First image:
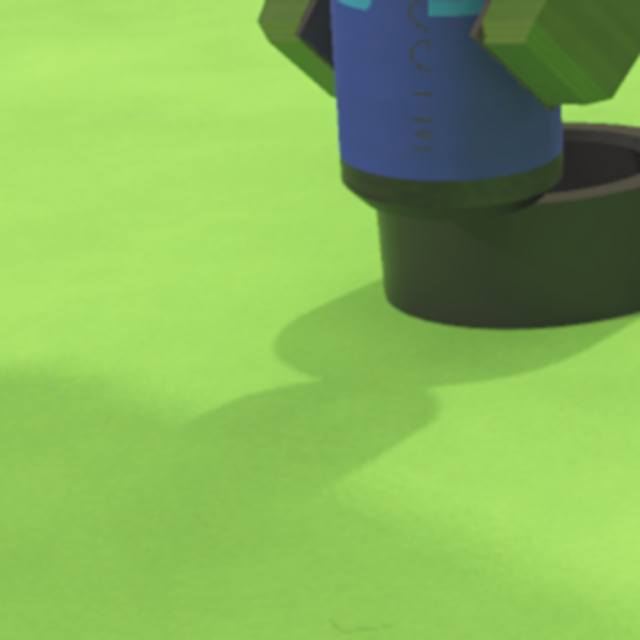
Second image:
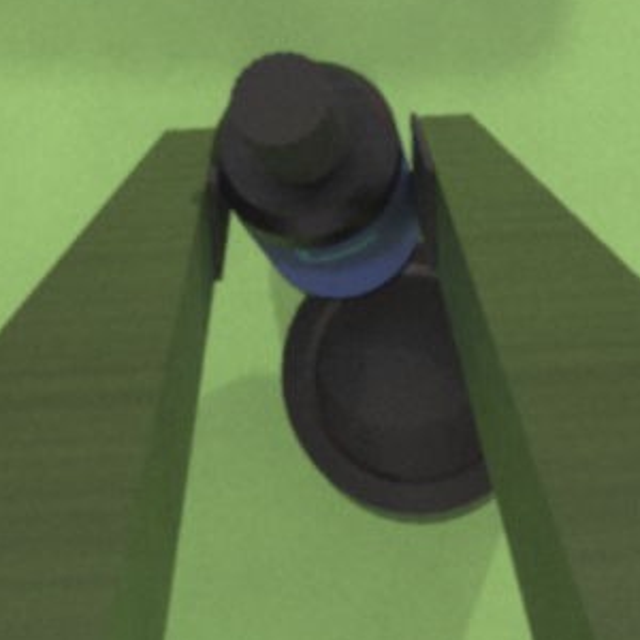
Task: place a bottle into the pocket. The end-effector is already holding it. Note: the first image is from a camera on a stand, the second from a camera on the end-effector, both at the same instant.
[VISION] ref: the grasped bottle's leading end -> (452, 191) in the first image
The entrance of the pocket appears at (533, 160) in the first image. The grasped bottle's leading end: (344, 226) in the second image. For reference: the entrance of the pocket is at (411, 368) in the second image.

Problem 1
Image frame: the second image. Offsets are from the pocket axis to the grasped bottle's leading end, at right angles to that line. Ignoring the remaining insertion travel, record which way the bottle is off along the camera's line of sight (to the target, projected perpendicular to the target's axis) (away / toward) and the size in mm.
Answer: Away, 21.7 mm
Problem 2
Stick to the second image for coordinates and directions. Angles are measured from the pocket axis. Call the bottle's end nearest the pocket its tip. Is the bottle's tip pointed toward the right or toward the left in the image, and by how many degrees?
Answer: Toward the right, 4°
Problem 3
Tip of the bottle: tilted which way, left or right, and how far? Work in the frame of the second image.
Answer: 4° to the right
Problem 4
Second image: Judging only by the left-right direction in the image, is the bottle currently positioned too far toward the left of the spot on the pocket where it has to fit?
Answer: Yes
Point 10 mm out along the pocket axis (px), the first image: (526, 76)
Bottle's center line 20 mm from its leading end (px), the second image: (319, 178)
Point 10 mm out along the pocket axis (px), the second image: (408, 352)
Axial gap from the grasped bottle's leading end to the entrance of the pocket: 2.4 mm
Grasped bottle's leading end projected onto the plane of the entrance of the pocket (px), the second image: (345, 231)
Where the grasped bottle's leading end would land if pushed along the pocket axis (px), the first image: (454, 213)
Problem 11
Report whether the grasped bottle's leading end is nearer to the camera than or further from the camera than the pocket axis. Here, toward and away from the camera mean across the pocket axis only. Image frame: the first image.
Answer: Nearer
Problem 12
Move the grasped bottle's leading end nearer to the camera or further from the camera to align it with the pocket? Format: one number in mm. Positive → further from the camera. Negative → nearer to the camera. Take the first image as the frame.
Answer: 20.2
